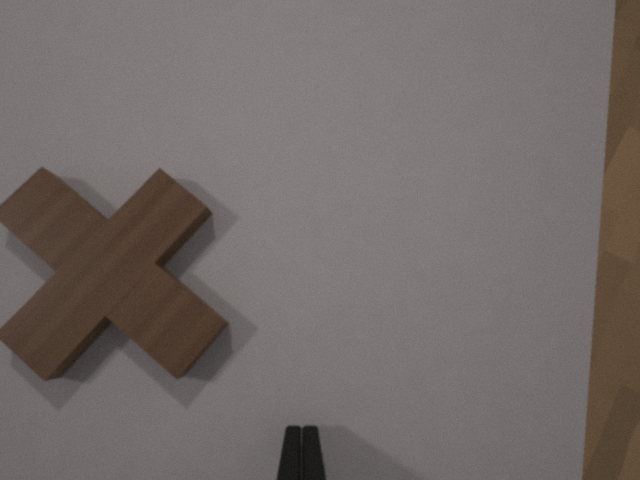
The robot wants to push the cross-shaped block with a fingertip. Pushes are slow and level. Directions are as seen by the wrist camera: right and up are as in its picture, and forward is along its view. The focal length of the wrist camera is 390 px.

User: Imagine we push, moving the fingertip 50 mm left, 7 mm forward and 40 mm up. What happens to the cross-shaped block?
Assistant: It slides along with almost no turn.
